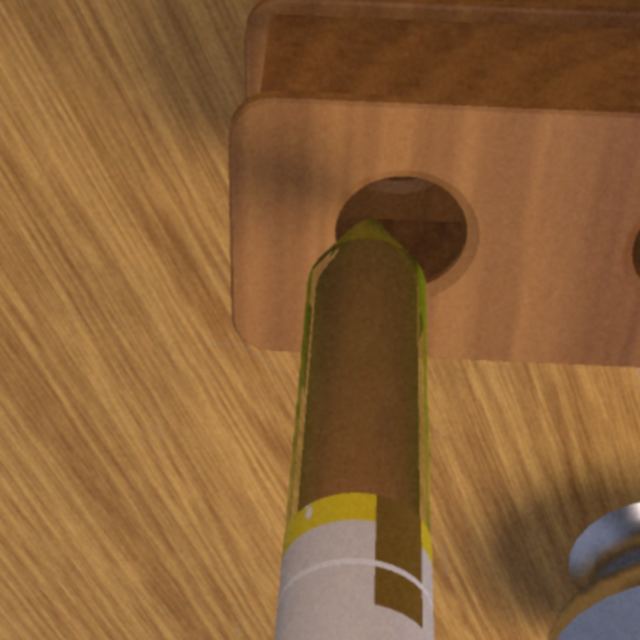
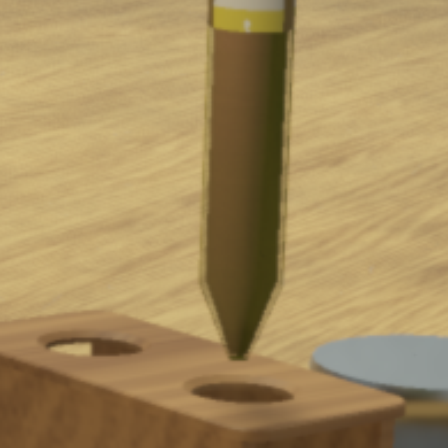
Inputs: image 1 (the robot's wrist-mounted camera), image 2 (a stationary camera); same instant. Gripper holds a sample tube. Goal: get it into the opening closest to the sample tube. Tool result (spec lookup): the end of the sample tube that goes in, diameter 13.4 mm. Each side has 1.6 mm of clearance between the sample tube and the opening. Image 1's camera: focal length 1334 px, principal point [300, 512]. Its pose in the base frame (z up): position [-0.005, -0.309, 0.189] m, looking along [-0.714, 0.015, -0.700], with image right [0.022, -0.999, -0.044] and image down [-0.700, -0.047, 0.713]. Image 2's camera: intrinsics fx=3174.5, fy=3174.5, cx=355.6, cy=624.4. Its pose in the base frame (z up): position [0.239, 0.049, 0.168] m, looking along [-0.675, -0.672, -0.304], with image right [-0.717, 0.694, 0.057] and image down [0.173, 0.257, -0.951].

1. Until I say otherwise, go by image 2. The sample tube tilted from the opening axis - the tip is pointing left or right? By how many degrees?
0°
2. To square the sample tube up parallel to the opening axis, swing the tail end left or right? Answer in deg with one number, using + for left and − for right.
0
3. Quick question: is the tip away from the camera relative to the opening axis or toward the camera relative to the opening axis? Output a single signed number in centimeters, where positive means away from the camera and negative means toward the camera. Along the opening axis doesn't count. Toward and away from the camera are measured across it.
-0.68
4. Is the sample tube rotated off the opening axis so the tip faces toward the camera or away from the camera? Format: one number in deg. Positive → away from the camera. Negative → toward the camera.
1
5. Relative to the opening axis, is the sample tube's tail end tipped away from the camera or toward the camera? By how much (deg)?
1° toward
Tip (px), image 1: [368, 230]
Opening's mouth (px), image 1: [401, 239]
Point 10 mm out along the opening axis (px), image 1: [401, 286]
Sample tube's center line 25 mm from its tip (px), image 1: [363, 360]
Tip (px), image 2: [238, 358]
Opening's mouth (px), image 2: [242, 388]
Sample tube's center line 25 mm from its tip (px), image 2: [244, 202]
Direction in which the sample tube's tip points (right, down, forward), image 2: [-0.05, 0.94, 0.33]
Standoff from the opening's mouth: 0.65 cm
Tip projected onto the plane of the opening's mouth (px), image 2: [236, 398]
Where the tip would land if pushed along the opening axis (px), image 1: [368, 200]
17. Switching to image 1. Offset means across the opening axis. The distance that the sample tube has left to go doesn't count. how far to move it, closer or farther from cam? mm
farther, 5.6 mm
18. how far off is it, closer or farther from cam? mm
closer, 5.6 mm
